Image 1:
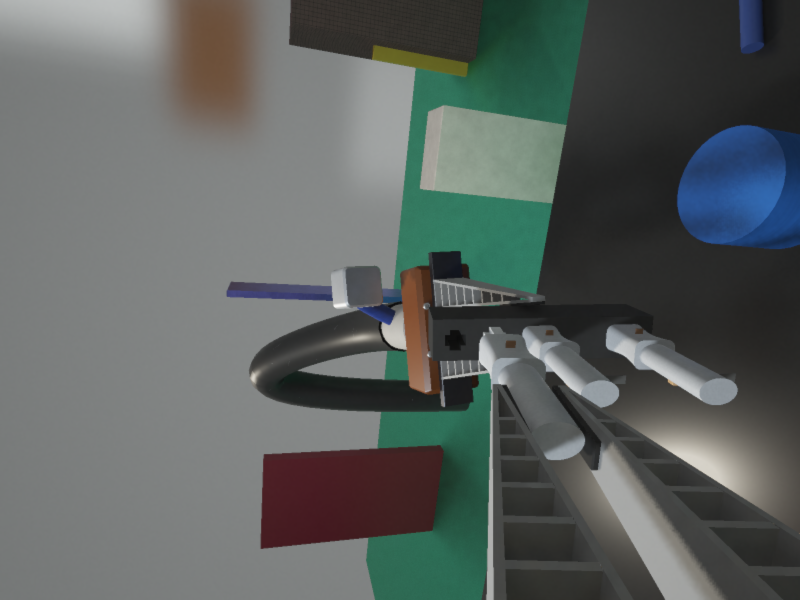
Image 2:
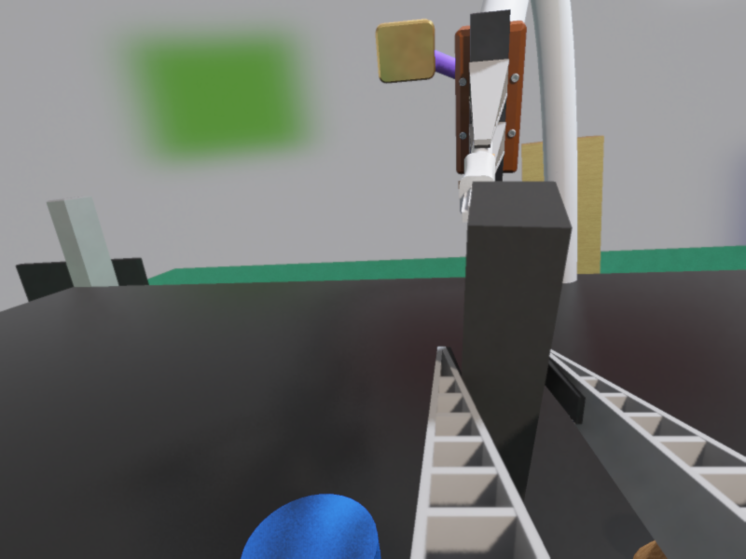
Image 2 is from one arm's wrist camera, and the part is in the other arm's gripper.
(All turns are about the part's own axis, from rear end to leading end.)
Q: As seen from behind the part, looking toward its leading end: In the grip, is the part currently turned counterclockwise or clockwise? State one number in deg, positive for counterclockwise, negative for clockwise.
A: 0
